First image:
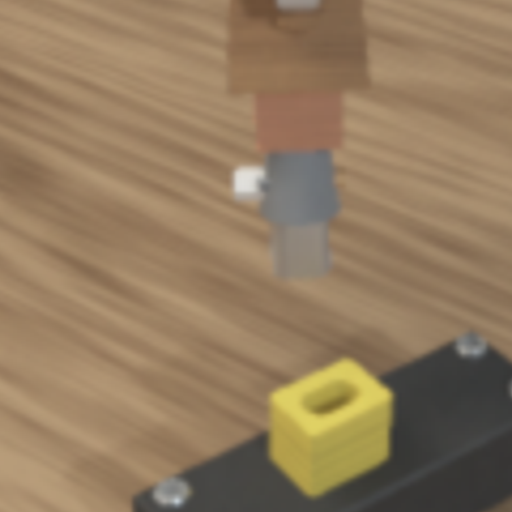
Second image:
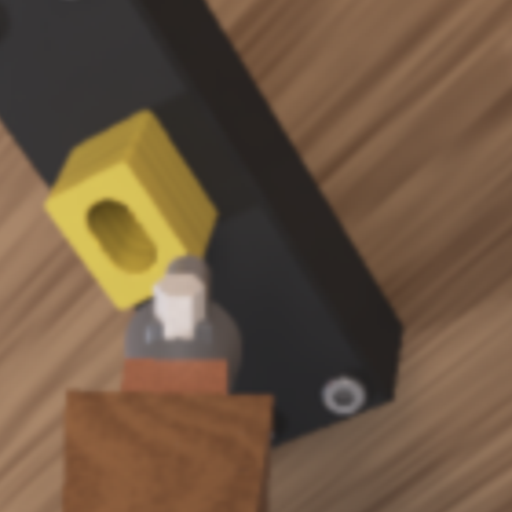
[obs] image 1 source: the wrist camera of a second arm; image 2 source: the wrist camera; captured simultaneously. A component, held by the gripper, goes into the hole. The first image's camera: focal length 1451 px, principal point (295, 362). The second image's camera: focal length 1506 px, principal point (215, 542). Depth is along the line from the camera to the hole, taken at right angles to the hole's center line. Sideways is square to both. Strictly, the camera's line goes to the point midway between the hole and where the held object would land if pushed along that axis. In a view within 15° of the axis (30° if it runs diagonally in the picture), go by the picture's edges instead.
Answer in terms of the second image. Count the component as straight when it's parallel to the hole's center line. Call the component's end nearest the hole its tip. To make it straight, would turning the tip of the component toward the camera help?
Yes
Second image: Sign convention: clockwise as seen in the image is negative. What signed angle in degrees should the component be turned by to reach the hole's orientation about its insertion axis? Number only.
33
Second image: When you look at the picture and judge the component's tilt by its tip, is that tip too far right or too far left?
The tip is too far left.
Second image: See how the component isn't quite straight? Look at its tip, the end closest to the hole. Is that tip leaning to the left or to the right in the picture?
Left
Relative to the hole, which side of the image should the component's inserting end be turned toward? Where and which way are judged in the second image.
Right
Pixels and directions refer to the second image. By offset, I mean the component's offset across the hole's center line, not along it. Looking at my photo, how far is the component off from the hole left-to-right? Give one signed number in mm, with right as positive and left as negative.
+10.2 mm
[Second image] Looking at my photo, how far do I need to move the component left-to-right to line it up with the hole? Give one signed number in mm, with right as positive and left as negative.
-10.2 mm
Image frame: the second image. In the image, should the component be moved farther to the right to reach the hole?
No
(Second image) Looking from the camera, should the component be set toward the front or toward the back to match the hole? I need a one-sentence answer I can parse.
It should be set toward the back.
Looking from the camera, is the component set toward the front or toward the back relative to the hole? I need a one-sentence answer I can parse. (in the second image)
It is set toward the front.
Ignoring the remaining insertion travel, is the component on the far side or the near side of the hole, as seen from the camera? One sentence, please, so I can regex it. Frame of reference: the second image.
It is on the near side.
